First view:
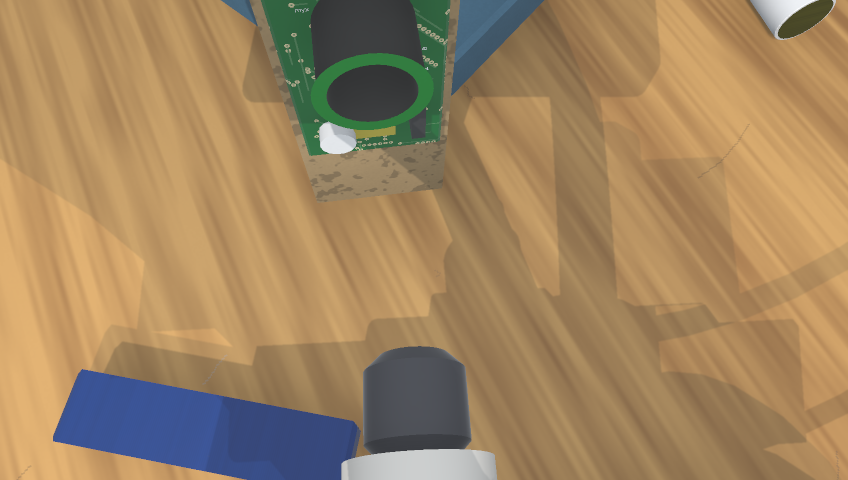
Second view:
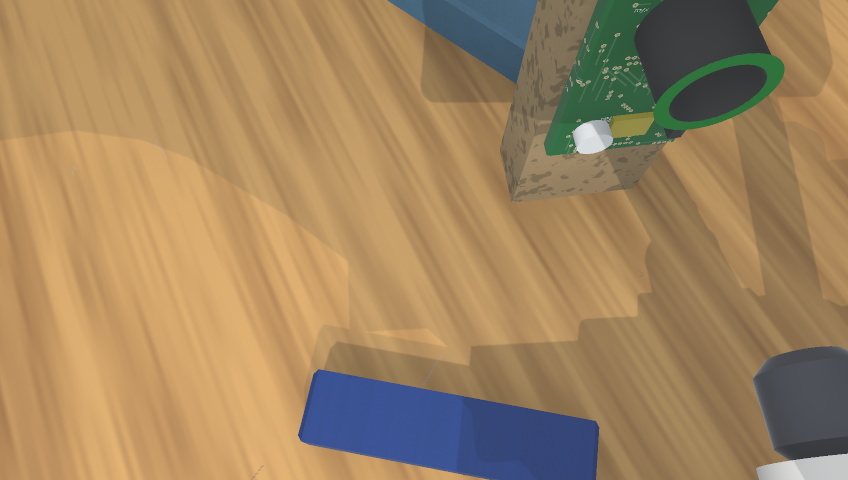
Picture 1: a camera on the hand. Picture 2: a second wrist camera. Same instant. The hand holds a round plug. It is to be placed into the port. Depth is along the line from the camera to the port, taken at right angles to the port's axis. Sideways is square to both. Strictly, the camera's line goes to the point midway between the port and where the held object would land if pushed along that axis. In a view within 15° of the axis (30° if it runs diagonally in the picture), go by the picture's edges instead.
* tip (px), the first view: [413, 356]
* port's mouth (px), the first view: [373, 95]
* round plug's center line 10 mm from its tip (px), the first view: [417, 429]
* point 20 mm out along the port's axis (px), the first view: [387, 205]
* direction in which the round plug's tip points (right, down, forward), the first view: [-0.05, -0.89, 0.46]
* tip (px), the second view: [803, 356]
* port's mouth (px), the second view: [716, 95]
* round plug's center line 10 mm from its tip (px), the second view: [829, 429]
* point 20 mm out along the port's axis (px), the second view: [760, 205]
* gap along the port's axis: 42 mm
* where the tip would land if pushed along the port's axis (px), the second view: [708, 111]
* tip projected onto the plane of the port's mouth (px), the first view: [380, 111]
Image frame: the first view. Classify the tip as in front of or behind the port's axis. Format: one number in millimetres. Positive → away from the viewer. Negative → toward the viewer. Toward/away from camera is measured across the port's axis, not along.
5
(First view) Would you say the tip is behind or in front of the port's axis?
behind
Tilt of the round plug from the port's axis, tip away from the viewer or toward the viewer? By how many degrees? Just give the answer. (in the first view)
5 degrees away
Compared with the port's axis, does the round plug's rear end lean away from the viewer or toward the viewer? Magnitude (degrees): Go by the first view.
5 degrees toward
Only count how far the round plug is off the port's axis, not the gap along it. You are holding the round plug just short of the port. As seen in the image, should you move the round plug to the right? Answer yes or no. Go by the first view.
No
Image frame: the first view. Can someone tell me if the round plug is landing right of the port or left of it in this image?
It's landing right of it.
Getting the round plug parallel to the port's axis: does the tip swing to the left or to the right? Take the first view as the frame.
left
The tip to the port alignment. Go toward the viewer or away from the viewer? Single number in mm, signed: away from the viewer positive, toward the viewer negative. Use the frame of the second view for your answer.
-5
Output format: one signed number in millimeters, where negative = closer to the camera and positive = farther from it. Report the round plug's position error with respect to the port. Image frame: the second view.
5
